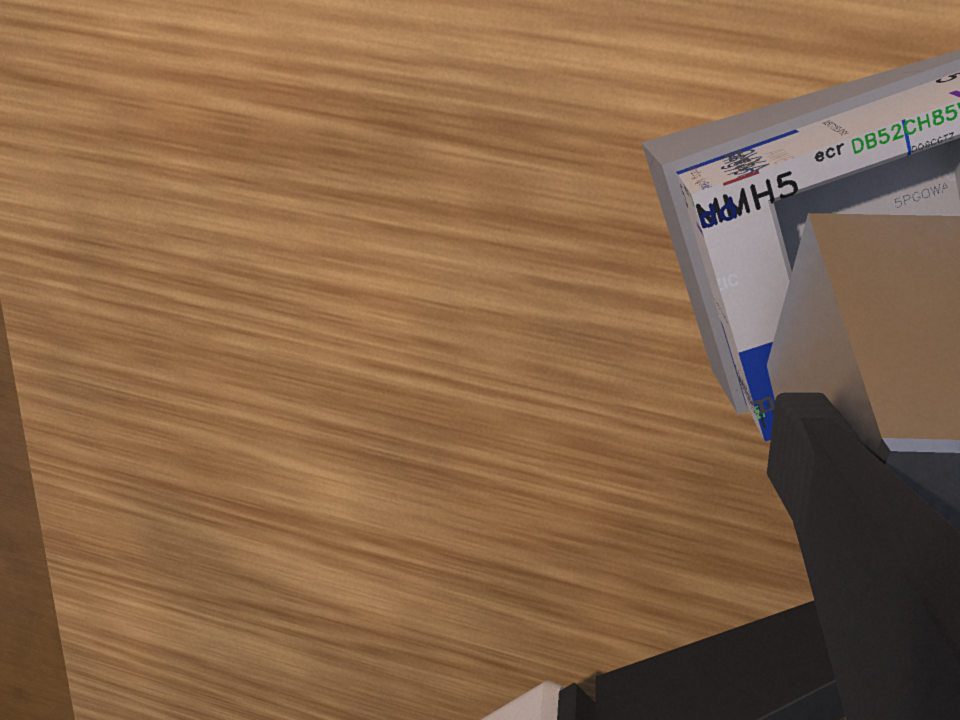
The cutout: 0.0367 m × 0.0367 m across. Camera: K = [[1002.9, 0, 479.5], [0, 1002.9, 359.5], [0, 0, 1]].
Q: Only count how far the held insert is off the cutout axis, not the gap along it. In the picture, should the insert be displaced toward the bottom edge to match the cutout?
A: No

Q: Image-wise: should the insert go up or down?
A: Up

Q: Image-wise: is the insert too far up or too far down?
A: Too far down

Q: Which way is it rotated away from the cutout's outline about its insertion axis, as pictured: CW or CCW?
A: CW

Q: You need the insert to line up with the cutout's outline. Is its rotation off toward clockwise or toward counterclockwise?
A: It's off toward clockwise.

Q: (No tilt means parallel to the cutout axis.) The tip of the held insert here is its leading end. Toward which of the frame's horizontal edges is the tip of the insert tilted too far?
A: Toward the top edge

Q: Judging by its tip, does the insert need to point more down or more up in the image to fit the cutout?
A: down

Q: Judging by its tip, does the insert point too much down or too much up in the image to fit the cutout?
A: up

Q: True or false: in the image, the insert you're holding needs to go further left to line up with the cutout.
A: False

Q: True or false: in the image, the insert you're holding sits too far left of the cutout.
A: True

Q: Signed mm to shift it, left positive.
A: -4.0 mm
